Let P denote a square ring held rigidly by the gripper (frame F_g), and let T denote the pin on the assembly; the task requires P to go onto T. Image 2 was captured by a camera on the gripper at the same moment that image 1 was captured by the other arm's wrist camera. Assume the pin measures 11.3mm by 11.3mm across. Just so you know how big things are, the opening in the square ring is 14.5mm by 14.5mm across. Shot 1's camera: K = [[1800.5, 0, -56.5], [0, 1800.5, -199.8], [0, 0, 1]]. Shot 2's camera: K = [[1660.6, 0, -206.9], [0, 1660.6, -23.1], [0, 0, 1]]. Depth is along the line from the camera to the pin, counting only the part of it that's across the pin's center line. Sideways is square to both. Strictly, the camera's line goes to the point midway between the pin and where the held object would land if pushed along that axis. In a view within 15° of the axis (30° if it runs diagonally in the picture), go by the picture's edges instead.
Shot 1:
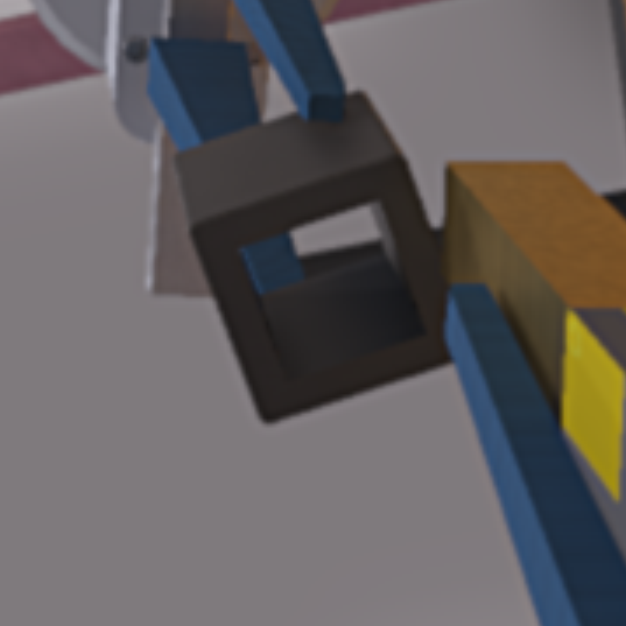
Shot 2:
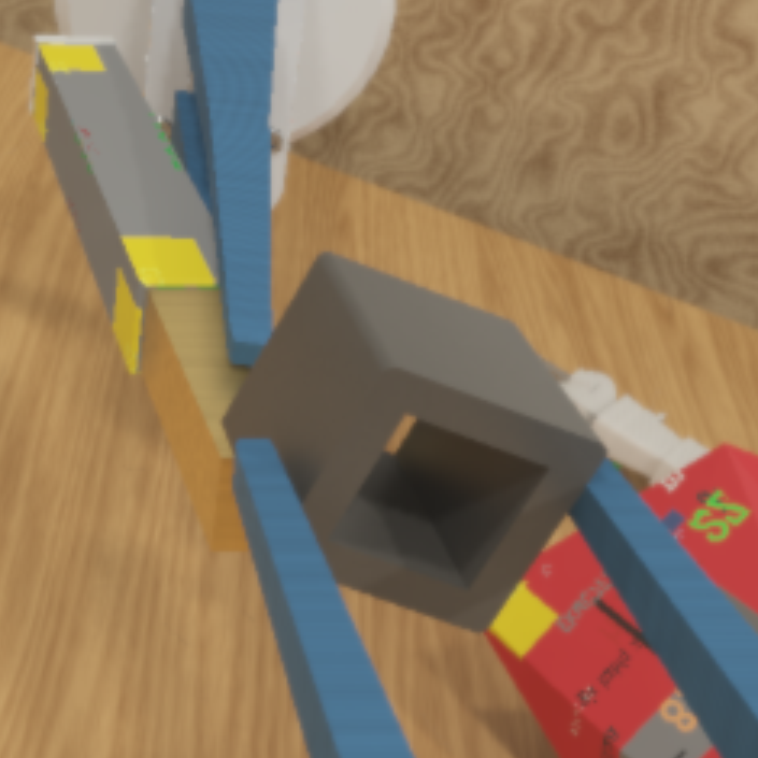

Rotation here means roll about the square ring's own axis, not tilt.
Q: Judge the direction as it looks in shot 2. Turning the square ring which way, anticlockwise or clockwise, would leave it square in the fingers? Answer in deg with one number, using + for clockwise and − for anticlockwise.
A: -23

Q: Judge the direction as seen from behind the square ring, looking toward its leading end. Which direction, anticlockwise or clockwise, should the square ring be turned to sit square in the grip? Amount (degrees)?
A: 23° anticlockwise

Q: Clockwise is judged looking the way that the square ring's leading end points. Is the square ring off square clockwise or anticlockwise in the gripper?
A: Clockwise
